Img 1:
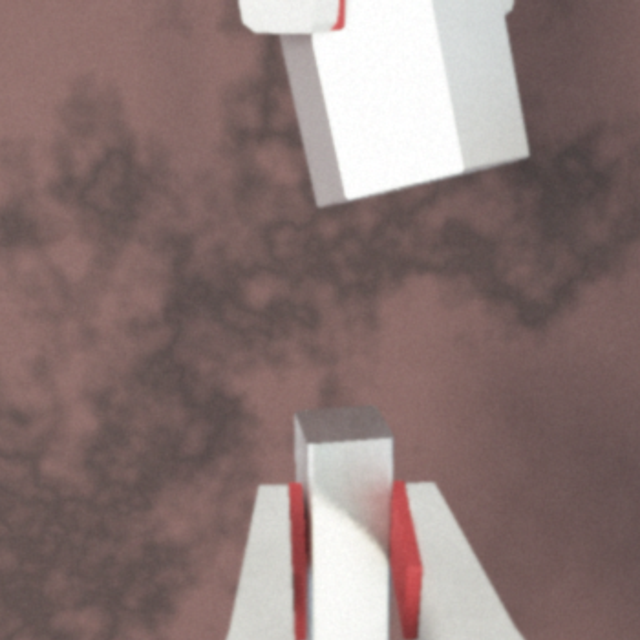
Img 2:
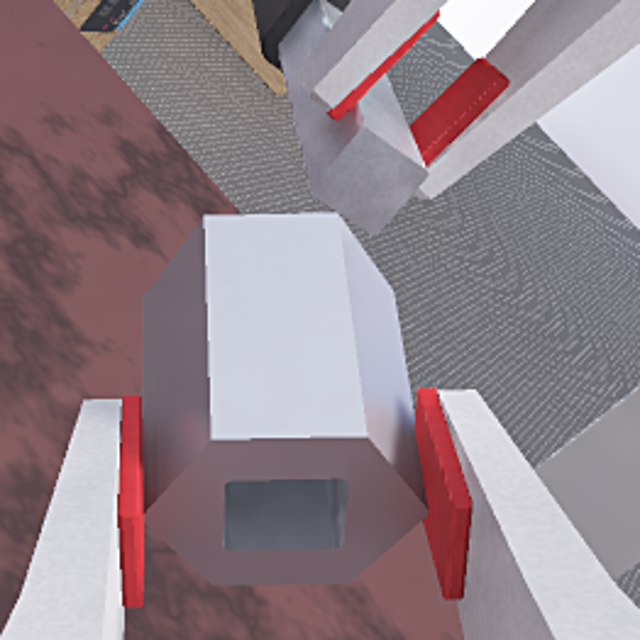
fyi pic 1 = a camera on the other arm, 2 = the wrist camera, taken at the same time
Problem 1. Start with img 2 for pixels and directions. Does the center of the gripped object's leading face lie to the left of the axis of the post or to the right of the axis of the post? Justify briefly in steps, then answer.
Leading end at [267, 292], post at [369, 182]
Gap along the axis ≈ 32.5 mm
Pushed straight on, it lands at [252, 187]
Its miss has a component of 114.3 px to the left
Scale that way ≈ 6.93 px/mm
Offset = 114.3 / 6.93 = 16.5 mm
So: left
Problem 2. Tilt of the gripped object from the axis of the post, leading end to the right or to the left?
right
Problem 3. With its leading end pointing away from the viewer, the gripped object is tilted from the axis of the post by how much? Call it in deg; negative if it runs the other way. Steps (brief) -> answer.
If it were straight, the gripped object would be seen about 29° from end-on
It's seen about 46° from end-on
Its rear end leans 46 - 29 = 17° away from the viewer, so its leading end points toward the viewer
So: -17
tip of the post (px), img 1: [342, 424]
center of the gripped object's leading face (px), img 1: [419, 183]
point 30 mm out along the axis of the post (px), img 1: [342, 220]
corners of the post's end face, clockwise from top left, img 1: [293, 410], [375, 404], [395, 438], [307, 445]
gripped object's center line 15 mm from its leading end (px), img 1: [398, 78]
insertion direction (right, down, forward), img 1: [0.03, 0.92, 0.40]
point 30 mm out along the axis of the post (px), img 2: [400, 278]
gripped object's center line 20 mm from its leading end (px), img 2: [277, 417]
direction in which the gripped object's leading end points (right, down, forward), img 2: [-0.01, -0.72, 0.69]
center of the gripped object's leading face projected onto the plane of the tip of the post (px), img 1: [413, 392]
